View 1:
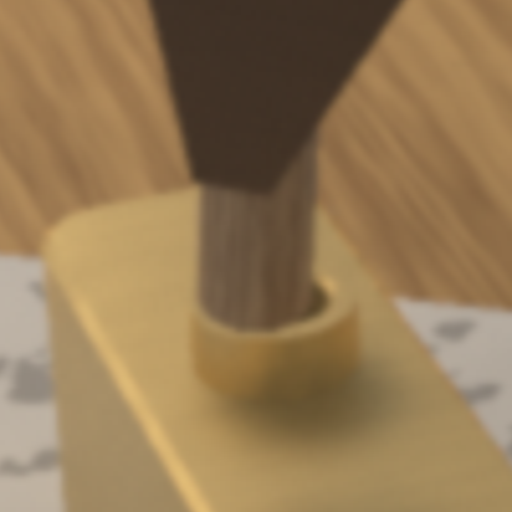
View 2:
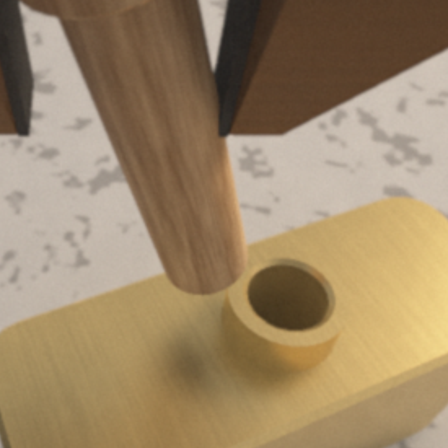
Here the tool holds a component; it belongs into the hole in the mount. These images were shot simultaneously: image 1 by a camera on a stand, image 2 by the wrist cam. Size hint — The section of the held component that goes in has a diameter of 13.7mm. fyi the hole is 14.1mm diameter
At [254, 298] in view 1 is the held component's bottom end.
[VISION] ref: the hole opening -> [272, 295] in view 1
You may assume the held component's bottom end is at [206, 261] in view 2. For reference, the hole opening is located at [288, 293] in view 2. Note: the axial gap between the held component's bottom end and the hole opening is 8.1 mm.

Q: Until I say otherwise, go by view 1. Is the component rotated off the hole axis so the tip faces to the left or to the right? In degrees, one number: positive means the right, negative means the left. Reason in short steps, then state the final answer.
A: Tip at [254, 298]
10 mm back along its center line: [256, 238]
If it were straight, that would be at [249, 224]
The difference has a component of 5.5 px to the right
At about 8.53 px/mm, that's 5.5 / 8.53 = 0.6 mm
Its tail end leans asin(0.6 / 10) = 3° that way, so its tip points to the left
=> -3

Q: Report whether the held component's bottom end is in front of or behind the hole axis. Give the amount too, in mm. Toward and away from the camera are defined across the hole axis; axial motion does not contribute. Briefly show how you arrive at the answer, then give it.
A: View 1: tip at [254, 298], hole at [272, 295]
View 2: tip at [206, 261], hole at [288, 293]
Let g be the gap along the axis, d the offset away from view 1's camera, and s the offset to the right in view 1
s ≈ -2.2 mm
In view 1 it looks -0.2 mm out along the axis: 0.87 g + 0.49 d = -0.2
In view 2 it looks -13.9 mm across the axis (right is positive): 0.85 d + 0.53 s = -13.9
Solving: g = 8.2 mm, d = -15.0 mm
=> 15.0 mm in front

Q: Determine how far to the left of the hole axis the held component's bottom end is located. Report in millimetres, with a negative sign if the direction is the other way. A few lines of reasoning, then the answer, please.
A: Tip at [254, 298], hole at [272, 295]
Gap along the axis ≈ 8.1 mm
Pushed straight in, it lands at [257, 358]
Its miss has a component of 18.4 px to the left
Scale that way ≈ 8.26 px/mm
Offset = 18.4 / 8.26 = 2.2 mm
=> 2.2

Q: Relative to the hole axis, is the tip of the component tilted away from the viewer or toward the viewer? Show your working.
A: If it were straight, the component would be seen about 61° from end-on
It's seen about 44° from end-on
Its tail end leans 61 - 44 = 17° toward the viewer, so its tip points away from the viewer
=> away
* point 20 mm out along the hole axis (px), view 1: [264, 151]
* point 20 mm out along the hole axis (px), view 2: [318, 213]
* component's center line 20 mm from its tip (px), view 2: [182, 183]
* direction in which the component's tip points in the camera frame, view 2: [0.25, 0.53, 0.81]
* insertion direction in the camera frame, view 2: [-0.02, 0.63, 0.78]
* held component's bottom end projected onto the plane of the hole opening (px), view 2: [201, 291]

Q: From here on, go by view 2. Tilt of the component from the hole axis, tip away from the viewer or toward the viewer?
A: away
